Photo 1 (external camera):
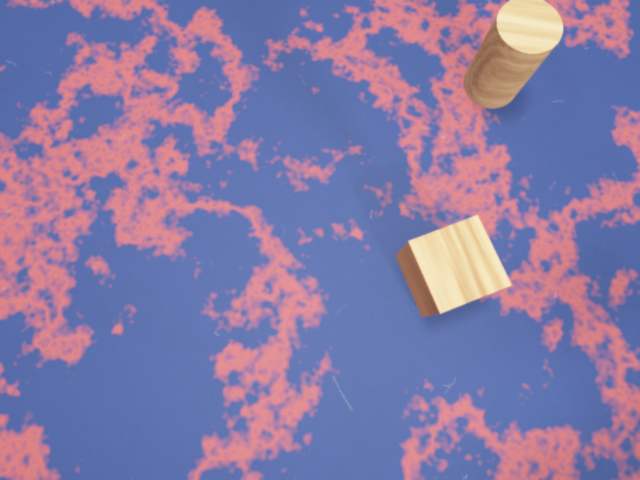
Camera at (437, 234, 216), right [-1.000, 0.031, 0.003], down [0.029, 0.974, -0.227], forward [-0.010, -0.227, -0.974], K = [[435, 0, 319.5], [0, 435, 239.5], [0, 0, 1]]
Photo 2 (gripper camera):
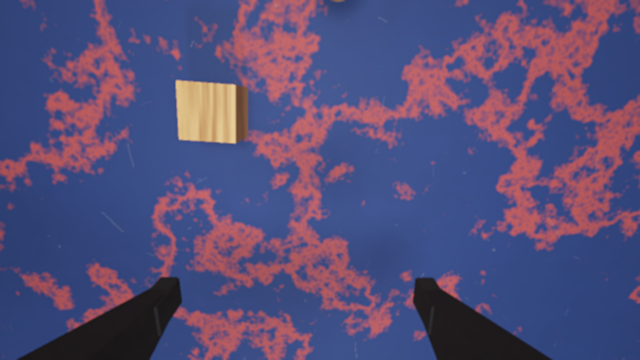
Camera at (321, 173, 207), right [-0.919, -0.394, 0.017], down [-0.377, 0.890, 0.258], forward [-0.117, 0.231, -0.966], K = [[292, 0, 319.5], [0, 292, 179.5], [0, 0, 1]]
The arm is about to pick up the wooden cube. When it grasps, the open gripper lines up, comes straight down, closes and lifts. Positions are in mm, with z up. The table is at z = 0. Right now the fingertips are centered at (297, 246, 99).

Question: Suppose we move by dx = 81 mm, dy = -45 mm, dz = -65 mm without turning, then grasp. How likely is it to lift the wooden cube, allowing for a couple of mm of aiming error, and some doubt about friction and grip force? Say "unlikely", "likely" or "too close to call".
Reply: too close to call
